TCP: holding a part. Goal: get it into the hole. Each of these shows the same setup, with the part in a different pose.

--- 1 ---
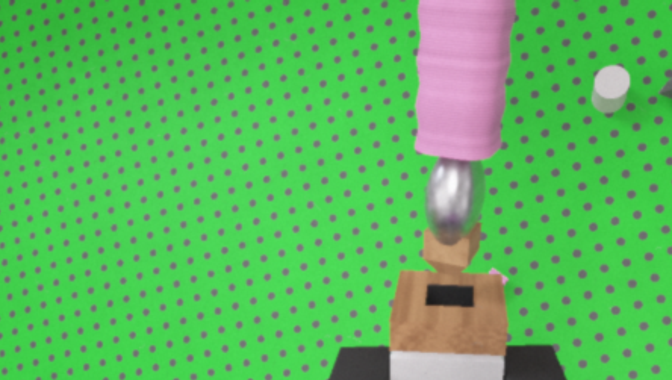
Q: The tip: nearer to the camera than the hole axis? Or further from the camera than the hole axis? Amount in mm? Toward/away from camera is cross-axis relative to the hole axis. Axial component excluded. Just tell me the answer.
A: 0.2 mm further
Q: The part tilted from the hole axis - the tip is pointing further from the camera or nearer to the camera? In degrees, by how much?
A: 2° further
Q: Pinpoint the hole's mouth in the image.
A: (449, 295)
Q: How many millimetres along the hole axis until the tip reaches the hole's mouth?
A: 5.0 mm

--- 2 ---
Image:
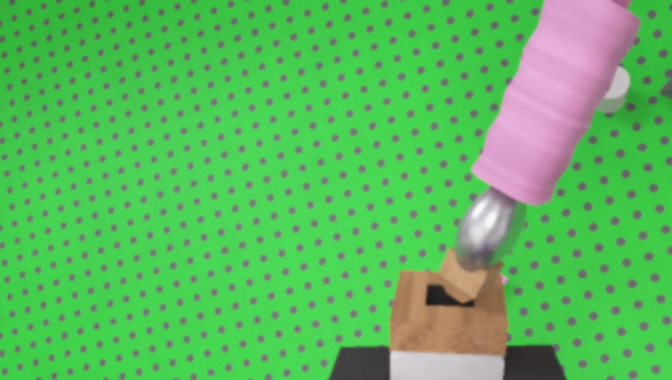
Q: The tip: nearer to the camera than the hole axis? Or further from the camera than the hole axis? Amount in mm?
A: 2.0 mm nearer
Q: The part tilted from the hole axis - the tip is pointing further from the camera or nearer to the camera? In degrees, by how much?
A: 0°
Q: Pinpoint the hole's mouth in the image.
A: (449, 295)
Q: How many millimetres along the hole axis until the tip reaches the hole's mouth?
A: 1.0 mm
